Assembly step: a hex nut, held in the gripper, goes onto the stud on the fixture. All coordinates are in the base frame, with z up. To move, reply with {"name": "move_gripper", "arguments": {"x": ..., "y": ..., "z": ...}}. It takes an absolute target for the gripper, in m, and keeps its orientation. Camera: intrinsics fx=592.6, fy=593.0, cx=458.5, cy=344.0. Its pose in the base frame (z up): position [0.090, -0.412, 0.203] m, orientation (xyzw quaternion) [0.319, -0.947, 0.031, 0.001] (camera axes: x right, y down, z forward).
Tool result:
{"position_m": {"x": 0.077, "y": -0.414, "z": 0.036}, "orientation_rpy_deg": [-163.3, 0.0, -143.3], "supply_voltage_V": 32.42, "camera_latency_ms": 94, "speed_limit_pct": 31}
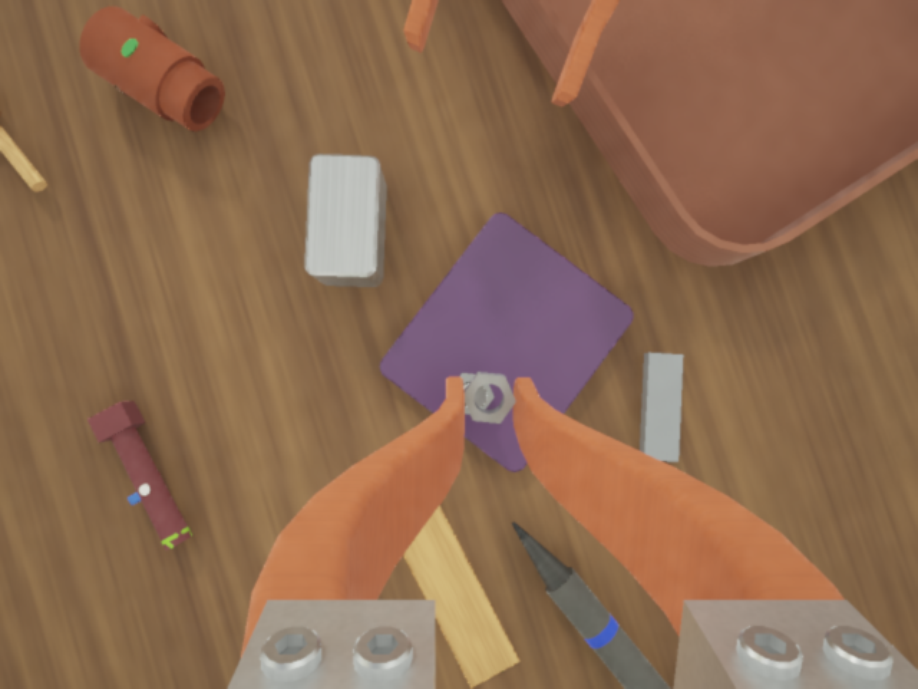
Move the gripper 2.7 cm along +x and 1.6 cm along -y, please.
{"name": "move_gripper", "arguments": {"x": 0.104, "y": -0.430, "z": 0.036}}
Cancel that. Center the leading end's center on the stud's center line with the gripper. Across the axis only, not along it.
{"name": "move_gripper", "arguments": {"x": 0.080, "y": -0.412, "z": 0.036}}
